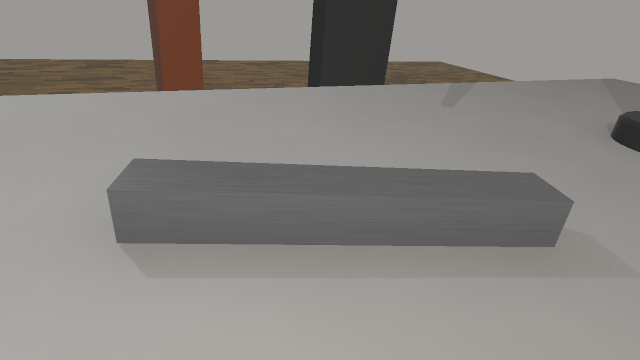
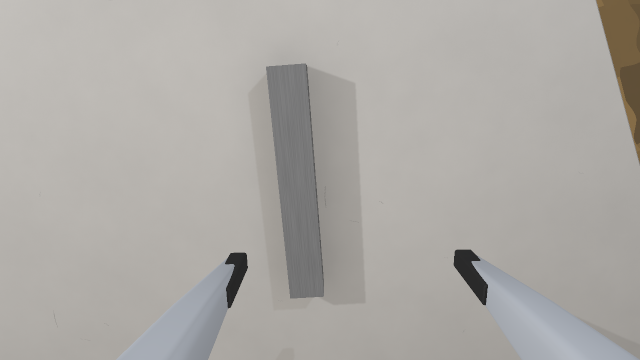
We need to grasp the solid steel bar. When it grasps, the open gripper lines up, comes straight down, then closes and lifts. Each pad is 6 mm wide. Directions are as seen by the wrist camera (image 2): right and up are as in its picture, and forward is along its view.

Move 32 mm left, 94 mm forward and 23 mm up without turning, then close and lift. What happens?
The fingers miss it, and close on air.
